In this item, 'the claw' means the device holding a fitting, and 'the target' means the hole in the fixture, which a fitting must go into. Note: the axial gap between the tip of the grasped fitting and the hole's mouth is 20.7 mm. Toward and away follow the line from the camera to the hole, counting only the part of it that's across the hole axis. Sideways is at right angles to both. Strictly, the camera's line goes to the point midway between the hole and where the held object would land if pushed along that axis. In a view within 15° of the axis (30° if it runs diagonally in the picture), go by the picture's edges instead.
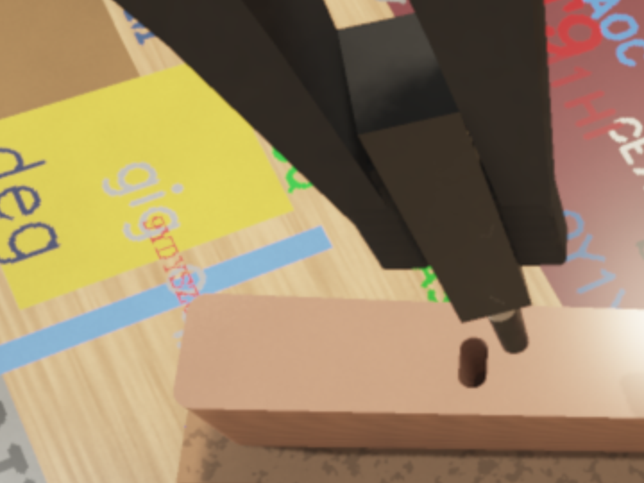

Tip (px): [512, 329]
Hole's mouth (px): [473, 362]
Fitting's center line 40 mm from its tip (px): [419, 119]
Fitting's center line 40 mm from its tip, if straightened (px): [461, 145]
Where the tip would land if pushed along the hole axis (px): [527, 384]
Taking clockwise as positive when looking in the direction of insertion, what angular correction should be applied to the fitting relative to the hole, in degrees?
15°
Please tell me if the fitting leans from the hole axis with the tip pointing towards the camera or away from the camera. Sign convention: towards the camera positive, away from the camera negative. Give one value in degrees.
7
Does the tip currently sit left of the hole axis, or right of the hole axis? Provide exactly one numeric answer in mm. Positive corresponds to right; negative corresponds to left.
8.1
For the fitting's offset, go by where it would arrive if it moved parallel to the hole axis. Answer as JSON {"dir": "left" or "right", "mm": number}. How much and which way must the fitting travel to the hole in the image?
{"dir": "left", "mm": 8.1}
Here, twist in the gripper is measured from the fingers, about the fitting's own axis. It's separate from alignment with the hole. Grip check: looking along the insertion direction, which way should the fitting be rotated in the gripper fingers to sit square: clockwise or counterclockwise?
Clockwise
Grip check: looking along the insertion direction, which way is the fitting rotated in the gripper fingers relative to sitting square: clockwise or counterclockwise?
Counterclockwise
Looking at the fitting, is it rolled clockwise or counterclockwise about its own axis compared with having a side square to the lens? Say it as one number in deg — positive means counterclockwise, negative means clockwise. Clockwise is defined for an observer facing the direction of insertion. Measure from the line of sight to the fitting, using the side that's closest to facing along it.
-8
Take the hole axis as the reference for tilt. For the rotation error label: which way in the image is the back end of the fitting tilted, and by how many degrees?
Left, 5°
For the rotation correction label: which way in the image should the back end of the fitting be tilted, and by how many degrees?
Right, 5°
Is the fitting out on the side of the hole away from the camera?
No
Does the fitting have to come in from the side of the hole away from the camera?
No
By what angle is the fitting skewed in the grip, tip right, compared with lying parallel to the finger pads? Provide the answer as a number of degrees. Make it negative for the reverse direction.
0
